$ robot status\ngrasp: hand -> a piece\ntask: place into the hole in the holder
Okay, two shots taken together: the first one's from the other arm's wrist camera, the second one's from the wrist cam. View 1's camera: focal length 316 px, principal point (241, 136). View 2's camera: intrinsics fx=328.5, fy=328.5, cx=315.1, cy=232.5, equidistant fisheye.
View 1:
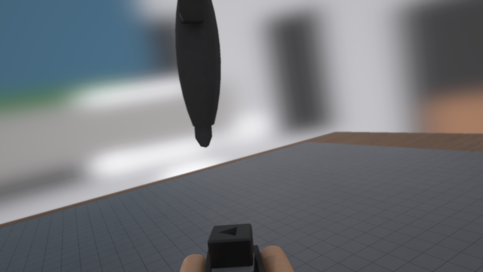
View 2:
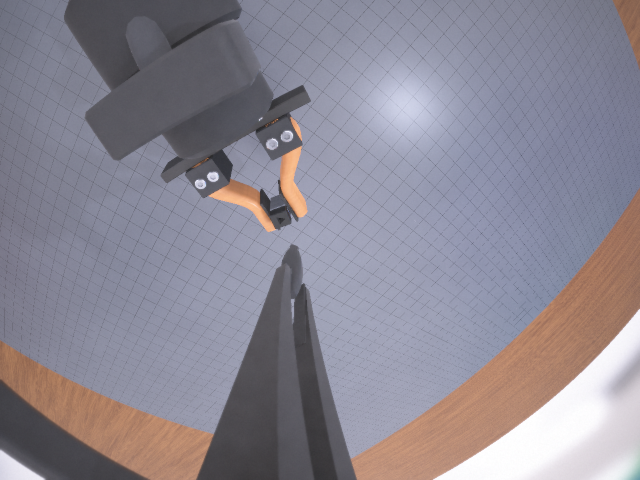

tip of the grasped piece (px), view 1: (205, 146)
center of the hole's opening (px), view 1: (230, 231)
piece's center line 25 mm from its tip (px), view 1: (197, 38)
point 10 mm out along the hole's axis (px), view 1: (226, 189)
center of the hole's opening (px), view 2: (280, 220)
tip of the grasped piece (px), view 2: (293, 245)
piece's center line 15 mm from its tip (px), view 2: (292, 262)
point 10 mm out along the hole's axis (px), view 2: (280, 229)
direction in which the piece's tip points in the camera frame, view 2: [-0.02, -0.47, 0.88]
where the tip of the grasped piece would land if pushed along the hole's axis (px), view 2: (292, 225)
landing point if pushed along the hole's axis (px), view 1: (213, 223)
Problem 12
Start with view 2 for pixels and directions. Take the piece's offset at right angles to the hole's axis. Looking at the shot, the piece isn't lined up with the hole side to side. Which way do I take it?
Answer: Left
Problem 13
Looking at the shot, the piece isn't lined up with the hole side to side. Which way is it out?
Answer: Right
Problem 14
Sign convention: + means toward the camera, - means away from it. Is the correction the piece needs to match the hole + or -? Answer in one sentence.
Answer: The correction is +.
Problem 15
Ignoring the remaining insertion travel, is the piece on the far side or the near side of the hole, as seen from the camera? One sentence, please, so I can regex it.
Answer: It is on the far side.
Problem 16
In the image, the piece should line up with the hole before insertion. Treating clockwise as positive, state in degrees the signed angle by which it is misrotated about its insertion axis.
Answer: +11°
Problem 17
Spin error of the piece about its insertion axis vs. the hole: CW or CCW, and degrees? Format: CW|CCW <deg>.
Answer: CW 11
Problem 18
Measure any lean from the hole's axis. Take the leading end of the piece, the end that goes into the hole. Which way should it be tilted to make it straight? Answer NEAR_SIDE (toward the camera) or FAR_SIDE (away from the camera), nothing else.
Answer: NEAR_SIDE
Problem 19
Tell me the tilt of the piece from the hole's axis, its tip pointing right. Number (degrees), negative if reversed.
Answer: 4
